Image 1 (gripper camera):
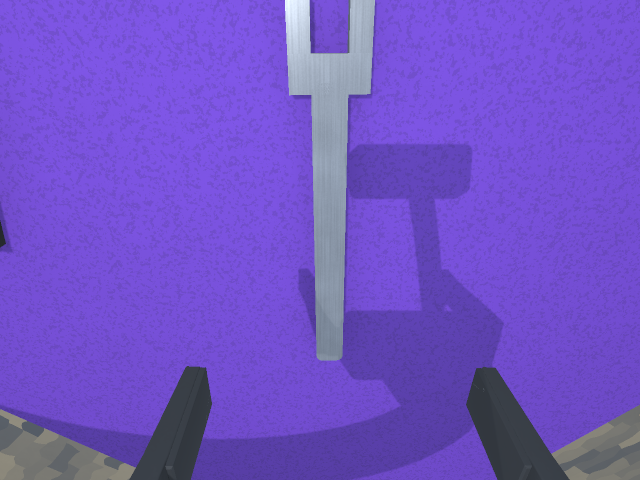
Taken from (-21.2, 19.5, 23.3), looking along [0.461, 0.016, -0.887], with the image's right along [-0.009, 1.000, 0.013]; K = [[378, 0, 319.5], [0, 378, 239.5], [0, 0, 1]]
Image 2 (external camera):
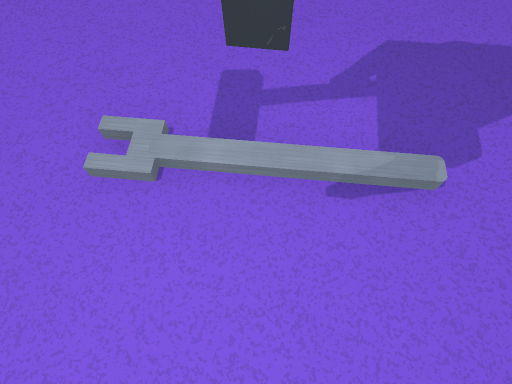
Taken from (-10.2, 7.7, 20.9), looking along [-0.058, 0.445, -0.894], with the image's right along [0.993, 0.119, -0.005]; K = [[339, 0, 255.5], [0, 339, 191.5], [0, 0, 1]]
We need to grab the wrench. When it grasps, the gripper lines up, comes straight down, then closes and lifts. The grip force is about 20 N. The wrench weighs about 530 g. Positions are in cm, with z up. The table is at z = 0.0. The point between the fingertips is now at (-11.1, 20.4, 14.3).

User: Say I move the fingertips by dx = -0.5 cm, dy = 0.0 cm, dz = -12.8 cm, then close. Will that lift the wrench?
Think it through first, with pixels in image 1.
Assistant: Open fingertips: (259, 216) and (397, 217)
Their height above the table: 1.5 cm
Way in: clear.
Between the pads: nothing. They close 0.3 cm short of it.
Answer: No

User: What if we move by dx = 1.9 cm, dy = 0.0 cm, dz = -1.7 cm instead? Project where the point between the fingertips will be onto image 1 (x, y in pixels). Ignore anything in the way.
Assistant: (336, 385)

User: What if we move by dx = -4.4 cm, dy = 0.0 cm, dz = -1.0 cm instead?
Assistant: (345, 254)

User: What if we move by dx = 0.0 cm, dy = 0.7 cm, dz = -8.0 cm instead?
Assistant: (343, 262)

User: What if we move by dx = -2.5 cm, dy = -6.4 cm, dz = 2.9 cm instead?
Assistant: (78, 410)
